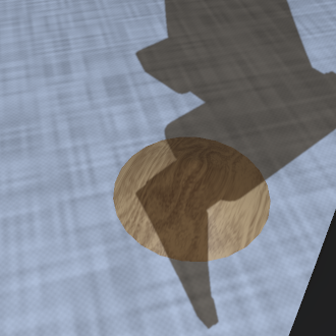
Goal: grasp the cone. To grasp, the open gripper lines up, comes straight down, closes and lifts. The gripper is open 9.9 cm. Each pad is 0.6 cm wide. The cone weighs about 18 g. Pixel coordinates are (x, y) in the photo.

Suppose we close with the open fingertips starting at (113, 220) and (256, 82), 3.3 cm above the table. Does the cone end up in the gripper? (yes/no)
no
